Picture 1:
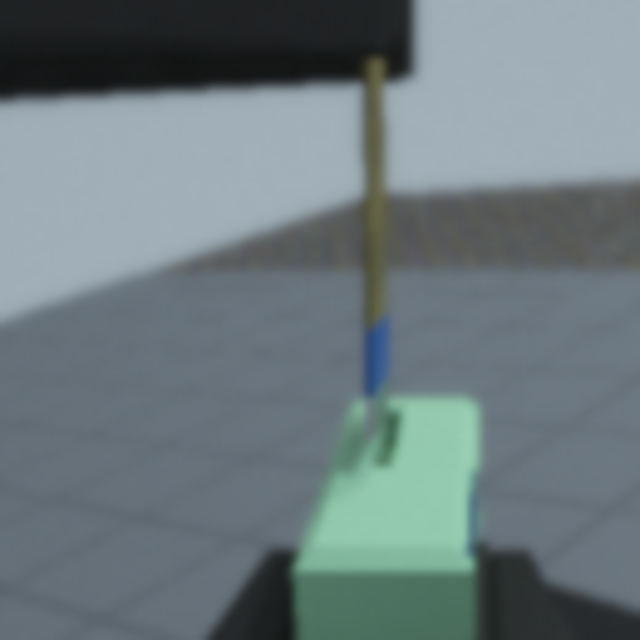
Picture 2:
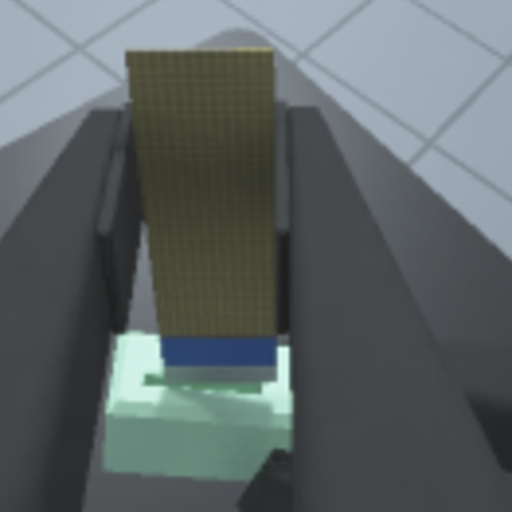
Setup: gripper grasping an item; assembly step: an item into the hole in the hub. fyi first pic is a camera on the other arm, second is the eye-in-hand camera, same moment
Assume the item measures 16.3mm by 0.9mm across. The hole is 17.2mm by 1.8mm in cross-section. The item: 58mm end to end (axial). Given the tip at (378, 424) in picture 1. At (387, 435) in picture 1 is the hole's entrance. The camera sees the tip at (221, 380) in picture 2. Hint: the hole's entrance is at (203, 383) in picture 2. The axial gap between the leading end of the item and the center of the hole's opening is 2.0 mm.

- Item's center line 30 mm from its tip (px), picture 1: (374, 101)
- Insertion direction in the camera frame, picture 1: [0.00, 0.92, 0.38]
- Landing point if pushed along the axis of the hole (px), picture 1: (378, 443)
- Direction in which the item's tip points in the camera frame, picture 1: [-0.01, 0.97, 0.24]
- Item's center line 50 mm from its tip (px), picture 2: (203, 106)
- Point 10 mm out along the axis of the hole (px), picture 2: (209, 340)
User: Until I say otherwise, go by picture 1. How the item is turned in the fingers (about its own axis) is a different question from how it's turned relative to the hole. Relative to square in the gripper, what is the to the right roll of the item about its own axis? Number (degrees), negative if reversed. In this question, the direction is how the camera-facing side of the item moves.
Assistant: 0
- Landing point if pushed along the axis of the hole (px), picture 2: (219, 388)
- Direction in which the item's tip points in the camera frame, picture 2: [0.00, 0.81, 0.59]
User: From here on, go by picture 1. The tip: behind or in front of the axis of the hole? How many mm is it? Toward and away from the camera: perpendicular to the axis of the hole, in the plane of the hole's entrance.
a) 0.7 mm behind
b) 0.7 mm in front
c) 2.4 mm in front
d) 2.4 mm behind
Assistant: c
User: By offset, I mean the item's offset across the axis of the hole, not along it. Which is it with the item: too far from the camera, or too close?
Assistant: Too close to the camera, 2.4 mm.
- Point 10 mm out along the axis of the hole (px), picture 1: (384, 337)
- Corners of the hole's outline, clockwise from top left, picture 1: (385, 408), (402, 408), (390, 466), (370, 466)
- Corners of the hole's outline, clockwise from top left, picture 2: (144, 373), (261, 382), (261, 393), (143, 383)
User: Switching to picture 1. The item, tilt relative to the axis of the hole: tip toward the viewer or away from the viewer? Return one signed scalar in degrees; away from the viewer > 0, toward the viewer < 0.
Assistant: -8
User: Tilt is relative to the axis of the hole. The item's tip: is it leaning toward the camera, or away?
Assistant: toward
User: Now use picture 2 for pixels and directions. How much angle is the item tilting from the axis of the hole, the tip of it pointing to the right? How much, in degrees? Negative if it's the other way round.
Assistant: 8
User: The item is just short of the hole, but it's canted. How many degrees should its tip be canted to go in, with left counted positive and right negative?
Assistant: +8°
